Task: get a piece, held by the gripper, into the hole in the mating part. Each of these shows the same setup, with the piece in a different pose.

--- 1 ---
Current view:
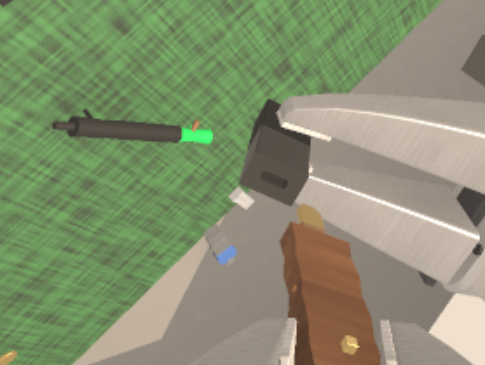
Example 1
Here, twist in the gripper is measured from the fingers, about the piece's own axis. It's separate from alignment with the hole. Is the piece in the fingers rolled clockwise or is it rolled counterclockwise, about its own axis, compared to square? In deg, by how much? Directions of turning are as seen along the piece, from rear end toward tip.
clockwise, 27.7 degrees
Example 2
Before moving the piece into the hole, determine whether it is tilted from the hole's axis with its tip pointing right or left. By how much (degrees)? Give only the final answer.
left, 8.2 degrees
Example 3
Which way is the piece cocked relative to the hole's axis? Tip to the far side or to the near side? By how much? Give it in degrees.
far side, 2.3 degrees
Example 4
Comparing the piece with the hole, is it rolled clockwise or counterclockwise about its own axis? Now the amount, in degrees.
clockwise, 0.8 degrees
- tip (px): (307, 207)
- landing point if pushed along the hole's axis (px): (308, 194)
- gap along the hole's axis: 6.7 mm

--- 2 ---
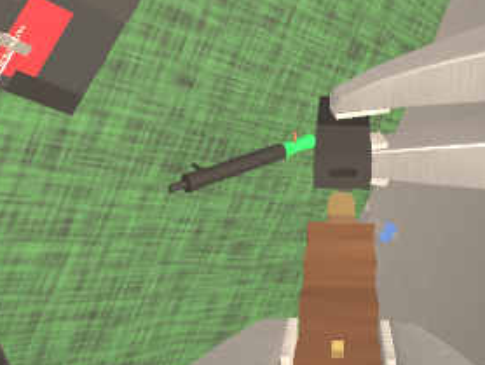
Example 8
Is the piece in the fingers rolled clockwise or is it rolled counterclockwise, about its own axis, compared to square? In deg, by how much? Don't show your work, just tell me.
0.0 degrees
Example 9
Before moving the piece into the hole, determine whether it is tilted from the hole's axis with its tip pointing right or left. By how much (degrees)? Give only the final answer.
0.0 degrees
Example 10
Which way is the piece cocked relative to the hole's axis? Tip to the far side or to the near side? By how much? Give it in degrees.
0.0 degrees
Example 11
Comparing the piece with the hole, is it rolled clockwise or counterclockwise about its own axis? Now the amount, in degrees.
0.0 degrees
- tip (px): (341, 193)
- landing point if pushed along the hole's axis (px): (342, 172)
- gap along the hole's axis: 10.9 mm

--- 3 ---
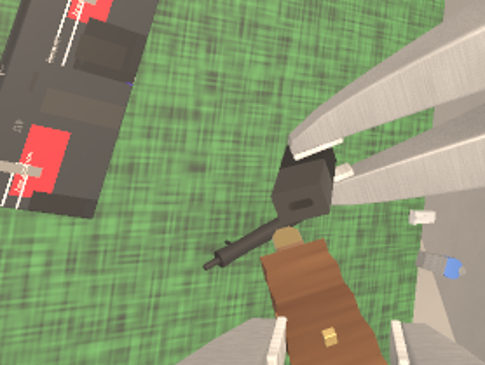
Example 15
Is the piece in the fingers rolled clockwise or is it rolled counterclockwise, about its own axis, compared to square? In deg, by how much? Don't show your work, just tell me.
counterclockwise, 11.2 degrees
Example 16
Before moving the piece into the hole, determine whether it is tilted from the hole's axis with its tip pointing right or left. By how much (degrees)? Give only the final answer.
left, 16.6 degrees
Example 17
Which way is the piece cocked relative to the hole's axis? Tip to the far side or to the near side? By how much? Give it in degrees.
far side, 11.0 degrees
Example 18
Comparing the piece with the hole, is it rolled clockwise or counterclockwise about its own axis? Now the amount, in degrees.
clockwise, 7.7 degrees
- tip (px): (283, 229)
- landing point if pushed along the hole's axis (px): (294, 184)
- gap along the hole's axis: 27.8 mm

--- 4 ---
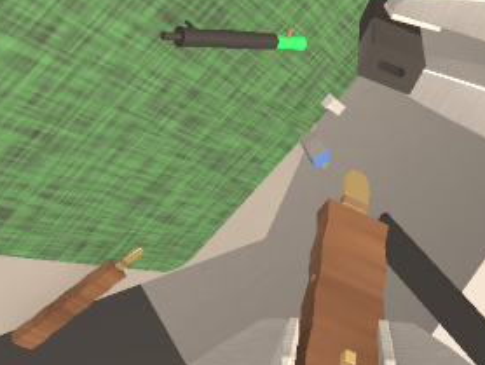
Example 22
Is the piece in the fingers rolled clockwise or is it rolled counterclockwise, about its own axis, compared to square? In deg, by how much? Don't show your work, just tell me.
clockwise, 28.4 degrees
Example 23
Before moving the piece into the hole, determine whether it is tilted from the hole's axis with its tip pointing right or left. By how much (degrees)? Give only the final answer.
right, 2.6 degrees
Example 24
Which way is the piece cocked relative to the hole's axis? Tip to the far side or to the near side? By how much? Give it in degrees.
near side, 5.1 degrees
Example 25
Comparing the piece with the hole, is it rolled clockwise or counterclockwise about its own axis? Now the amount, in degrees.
clockwise, 7.0 degrees
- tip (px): (357, 172)
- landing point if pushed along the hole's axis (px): (359, 125)
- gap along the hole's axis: 24.9 mm

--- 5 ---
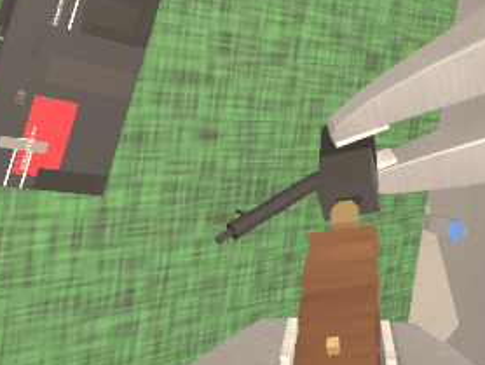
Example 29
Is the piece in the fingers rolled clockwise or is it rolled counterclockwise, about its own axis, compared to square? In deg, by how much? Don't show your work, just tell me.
counterclockwise, 12.0 degrees
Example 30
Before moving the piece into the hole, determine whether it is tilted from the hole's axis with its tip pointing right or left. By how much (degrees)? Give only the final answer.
right, 1.0 degrees
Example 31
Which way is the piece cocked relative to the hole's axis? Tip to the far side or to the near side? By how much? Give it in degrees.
far side, 3.8 degrees
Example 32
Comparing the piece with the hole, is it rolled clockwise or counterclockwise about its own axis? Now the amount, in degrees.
clockwise, 2.9 degrees
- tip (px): (345, 202)
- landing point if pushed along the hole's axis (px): (345, 186)
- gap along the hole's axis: 8.6 mm

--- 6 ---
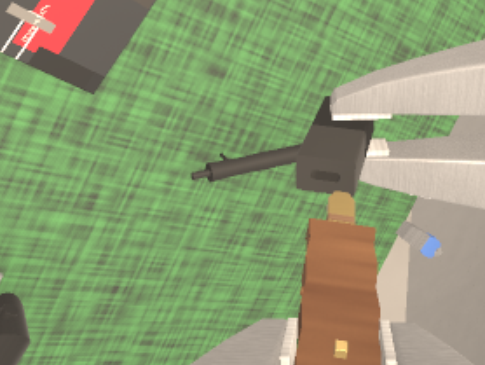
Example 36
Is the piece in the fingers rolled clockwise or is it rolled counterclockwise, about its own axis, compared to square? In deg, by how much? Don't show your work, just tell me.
clockwise, 8.5 degrees
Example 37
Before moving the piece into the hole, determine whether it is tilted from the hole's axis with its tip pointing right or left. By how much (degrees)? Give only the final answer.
left, 10.2 degrees
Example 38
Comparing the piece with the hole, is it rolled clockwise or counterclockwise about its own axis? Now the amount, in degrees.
clockwise, 8.5 degrees
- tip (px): (341, 193)
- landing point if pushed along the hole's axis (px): (343, 188)
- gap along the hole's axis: 2.6 mm
